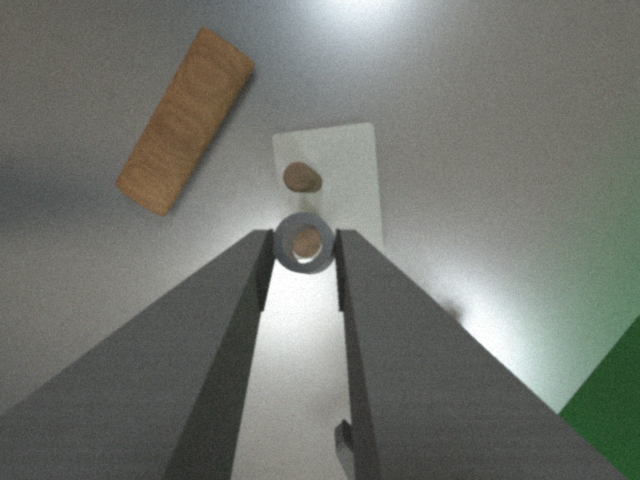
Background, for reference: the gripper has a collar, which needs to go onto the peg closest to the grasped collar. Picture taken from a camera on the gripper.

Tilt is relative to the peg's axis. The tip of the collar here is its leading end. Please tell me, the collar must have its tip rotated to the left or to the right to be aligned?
To the left.
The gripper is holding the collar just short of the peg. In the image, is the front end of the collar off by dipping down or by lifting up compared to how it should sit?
down
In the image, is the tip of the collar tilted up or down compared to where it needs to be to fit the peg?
down
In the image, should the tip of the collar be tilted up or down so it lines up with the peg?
up
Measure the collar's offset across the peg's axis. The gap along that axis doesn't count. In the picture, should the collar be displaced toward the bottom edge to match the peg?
Yes
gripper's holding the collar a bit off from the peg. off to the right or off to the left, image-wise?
to the right
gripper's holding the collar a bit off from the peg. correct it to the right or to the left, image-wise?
to the left
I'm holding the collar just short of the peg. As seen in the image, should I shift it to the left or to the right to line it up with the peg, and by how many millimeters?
To the left, 3.1 mm
